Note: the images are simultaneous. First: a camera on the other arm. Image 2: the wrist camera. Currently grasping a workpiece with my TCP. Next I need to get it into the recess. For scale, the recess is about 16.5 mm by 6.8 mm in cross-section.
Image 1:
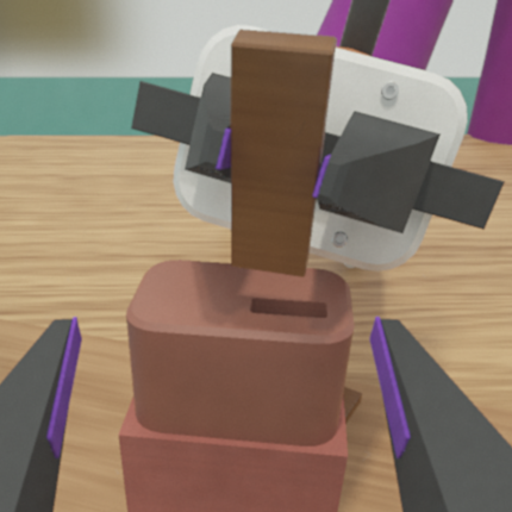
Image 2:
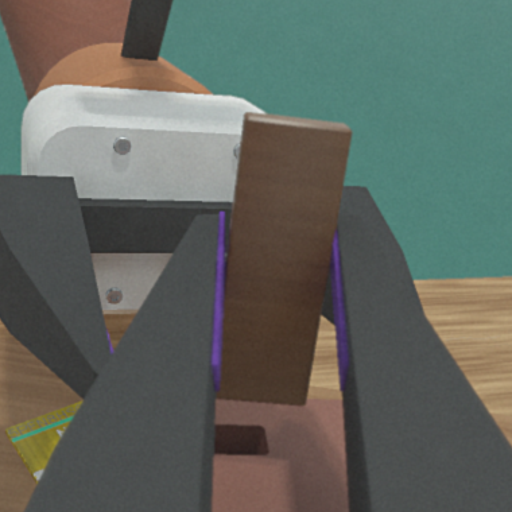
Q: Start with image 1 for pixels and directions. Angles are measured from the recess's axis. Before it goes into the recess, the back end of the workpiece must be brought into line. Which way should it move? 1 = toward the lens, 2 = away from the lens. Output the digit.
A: 2

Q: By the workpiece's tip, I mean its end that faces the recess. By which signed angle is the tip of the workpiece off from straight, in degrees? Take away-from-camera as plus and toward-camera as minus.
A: +15.5°

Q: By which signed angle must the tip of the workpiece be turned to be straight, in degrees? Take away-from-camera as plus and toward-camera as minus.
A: -15.5°

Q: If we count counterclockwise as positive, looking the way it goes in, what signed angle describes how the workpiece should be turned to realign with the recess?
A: 7.1°

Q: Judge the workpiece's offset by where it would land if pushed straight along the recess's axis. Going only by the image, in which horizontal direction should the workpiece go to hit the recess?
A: Rightward

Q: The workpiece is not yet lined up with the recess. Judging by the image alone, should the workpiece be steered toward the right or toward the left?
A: Toward the right

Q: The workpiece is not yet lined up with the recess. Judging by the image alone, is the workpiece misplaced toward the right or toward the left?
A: Toward the left
